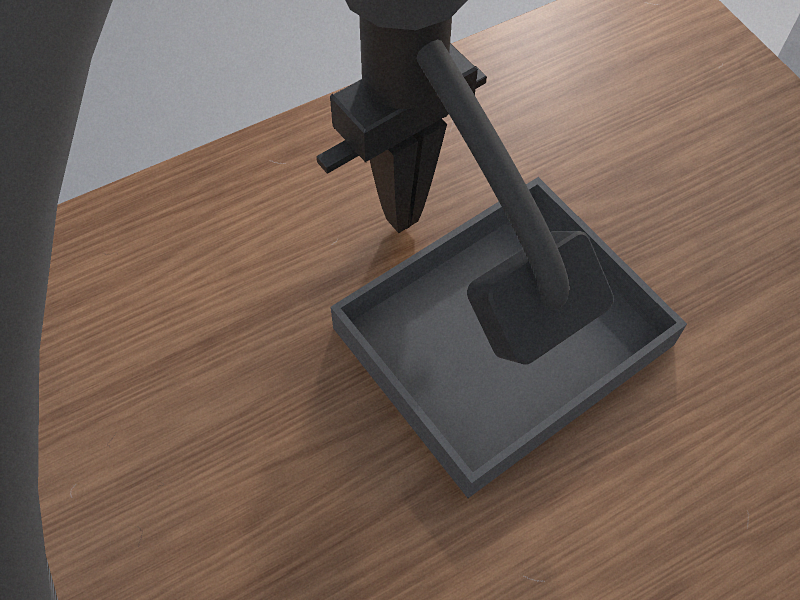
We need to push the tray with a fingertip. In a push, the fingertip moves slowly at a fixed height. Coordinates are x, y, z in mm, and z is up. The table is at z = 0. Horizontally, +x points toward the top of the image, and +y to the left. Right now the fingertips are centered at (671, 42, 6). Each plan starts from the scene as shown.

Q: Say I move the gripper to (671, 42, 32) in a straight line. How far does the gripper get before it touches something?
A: All the way

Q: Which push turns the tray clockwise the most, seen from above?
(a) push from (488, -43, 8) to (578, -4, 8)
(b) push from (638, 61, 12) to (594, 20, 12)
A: (a)

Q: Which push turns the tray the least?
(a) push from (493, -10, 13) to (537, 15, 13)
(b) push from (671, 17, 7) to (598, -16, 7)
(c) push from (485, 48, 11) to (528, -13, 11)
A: (b)

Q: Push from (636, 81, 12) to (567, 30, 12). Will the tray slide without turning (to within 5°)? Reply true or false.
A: false

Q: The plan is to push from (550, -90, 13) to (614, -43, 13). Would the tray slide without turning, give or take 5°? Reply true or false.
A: false

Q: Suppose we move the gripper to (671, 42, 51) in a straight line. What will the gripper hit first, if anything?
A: Nothing
